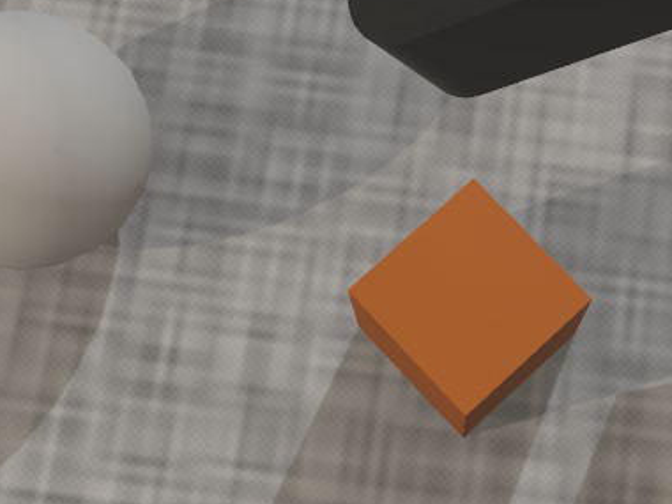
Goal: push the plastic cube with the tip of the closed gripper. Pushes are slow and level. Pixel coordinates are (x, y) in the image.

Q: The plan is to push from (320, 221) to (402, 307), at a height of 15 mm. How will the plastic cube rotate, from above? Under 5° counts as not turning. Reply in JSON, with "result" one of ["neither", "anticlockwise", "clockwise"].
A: {"result": "anticlockwise"}
